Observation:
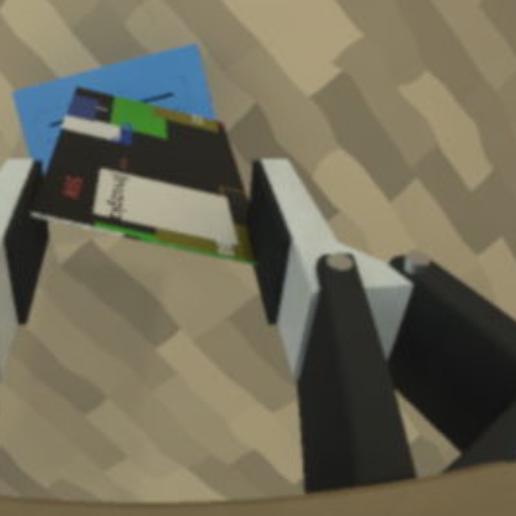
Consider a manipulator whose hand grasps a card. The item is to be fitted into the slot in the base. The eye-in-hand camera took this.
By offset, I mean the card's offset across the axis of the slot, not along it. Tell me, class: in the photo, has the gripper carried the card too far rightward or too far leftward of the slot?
It has carried it too far rightward.

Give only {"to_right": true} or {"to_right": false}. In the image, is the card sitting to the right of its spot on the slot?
{"to_right": true}

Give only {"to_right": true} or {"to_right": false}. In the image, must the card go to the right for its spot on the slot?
{"to_right": false}

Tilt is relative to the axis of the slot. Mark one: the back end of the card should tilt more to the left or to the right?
left

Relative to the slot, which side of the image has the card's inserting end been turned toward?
Left

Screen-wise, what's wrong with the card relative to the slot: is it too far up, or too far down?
It's too far up on the screen.

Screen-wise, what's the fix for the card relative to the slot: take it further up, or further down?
Take it further down on the screen.

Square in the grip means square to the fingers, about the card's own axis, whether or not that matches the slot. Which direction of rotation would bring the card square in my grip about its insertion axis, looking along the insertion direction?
Counterclockwise

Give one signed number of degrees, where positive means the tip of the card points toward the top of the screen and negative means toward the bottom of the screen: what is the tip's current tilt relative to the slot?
15

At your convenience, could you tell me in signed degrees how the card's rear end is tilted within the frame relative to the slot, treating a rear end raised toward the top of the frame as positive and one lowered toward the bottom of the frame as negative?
-15°

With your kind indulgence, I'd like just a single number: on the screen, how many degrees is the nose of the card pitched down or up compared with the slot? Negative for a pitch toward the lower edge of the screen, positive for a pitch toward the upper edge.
+15°

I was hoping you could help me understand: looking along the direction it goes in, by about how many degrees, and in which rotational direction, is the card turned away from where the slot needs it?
29° clockwise
